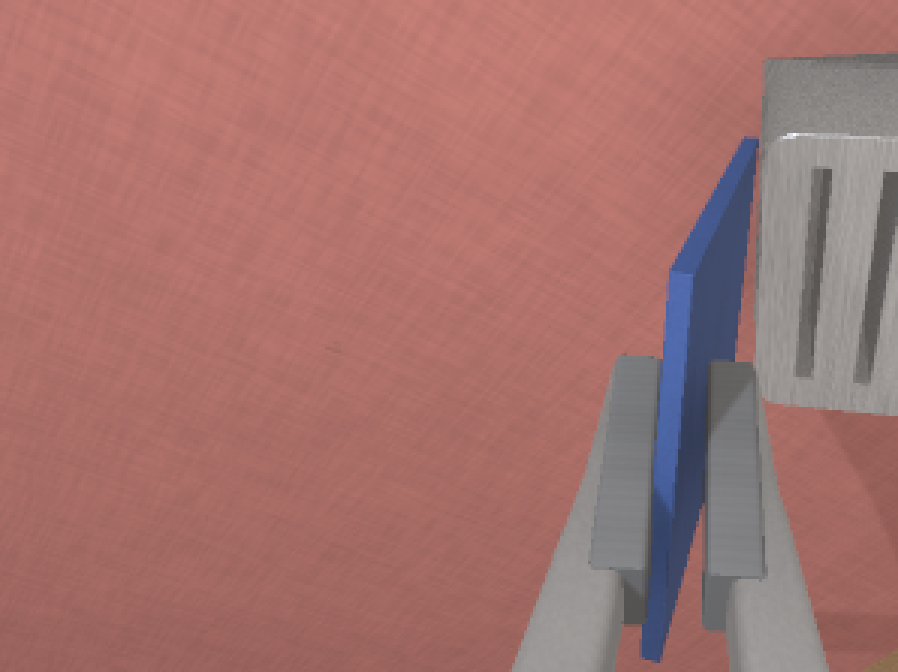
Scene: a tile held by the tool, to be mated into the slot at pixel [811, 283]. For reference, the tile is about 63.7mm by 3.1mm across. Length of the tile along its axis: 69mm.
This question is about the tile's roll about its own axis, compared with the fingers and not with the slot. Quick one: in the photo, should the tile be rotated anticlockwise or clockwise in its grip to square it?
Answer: It should be rotated anticlockwise in its grip.
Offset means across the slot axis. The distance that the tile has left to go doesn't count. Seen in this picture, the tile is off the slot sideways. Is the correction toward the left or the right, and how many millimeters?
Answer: Toward the right, 17 mm
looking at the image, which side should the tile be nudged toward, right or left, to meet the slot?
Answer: right
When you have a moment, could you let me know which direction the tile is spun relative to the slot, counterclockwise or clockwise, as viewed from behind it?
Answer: Clockwise
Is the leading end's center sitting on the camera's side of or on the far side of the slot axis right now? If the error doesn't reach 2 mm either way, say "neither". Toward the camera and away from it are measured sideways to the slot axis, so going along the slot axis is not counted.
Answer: camera's side
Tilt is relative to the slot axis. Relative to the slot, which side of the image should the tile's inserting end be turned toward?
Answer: Left
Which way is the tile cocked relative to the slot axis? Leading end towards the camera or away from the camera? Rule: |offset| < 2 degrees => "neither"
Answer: away
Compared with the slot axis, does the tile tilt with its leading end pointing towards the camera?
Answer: no
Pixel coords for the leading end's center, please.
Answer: (737, 276)
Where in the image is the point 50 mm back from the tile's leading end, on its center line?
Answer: (691, 406)
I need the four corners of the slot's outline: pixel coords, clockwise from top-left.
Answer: (812, 168), (832, 169), (810, 379), (794, 377)
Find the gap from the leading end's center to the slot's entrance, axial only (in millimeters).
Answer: 12 mm
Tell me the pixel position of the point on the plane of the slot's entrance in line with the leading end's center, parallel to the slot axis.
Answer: (741, 242)
